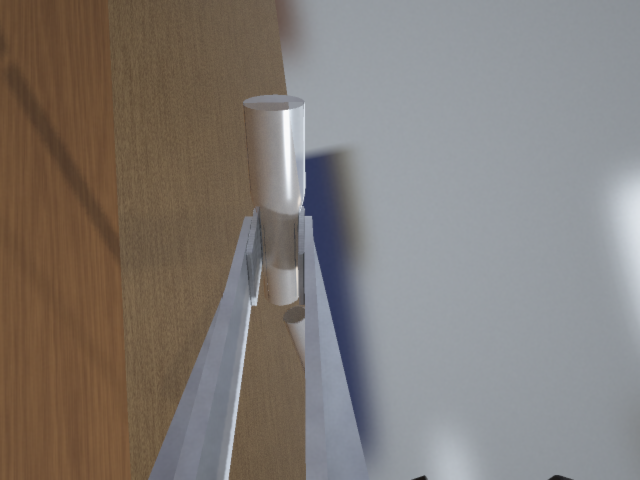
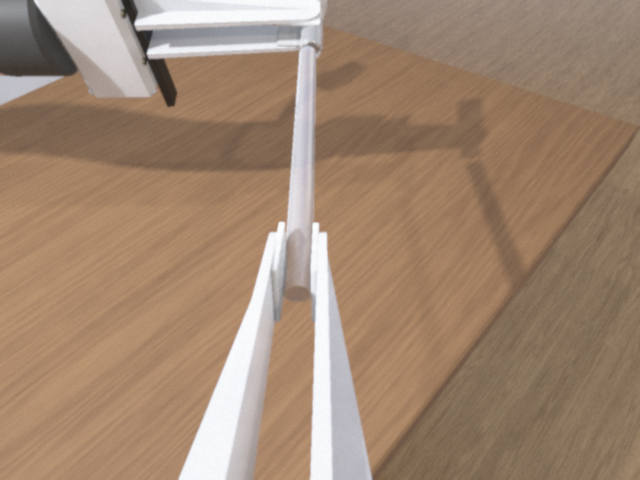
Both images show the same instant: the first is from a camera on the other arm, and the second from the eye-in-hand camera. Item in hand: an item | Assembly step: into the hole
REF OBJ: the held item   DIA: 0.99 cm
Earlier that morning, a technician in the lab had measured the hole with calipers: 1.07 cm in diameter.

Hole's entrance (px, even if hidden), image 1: (282, 294)
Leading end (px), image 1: (295, 314)
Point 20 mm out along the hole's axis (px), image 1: (283, 333)
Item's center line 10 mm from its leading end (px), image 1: (301, 332)
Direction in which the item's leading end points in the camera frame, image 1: [-0.23, -0.81, -0.53]
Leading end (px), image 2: (307, 54)
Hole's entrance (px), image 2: (311, 50)
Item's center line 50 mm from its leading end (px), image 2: (305, 99)
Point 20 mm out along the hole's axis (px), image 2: (310, 74)
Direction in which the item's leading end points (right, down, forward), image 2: [0.00, -0.74, 0.67]
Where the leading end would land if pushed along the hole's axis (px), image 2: (308, 44)
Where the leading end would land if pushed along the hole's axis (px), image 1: (294, 296)
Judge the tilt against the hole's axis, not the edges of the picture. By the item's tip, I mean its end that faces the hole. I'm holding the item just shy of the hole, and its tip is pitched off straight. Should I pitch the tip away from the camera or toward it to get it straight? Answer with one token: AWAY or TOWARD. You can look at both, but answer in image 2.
TOWARD
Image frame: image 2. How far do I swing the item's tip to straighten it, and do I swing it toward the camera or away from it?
14°, toward the camera
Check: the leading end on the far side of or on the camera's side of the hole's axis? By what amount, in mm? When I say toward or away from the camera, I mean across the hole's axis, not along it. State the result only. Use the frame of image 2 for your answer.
Camera's side, 4.6 mm
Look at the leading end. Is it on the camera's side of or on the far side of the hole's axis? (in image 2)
Camera's side
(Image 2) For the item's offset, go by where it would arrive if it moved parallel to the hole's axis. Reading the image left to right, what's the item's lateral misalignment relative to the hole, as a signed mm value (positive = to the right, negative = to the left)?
-1.9 mm
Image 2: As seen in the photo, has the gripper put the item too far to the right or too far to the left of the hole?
It has put it too far to the left.
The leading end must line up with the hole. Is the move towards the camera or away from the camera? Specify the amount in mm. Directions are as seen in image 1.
Away, 1.8 mm
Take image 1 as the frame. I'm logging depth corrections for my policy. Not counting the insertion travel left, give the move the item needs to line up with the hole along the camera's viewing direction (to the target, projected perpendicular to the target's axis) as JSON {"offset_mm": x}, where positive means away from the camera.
{"offset_mm": 1.8}
